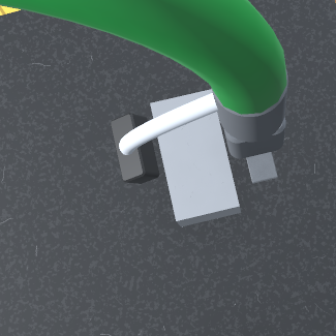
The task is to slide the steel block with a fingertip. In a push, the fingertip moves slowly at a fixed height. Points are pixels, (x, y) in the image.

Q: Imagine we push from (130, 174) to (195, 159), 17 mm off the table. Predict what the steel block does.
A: It slides along with almost no turn.
